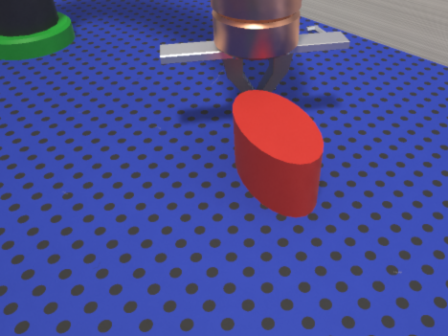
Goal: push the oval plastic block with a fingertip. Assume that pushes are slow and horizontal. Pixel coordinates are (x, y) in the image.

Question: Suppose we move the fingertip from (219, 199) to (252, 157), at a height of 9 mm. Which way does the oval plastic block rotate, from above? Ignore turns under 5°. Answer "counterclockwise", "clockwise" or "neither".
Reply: clockwise
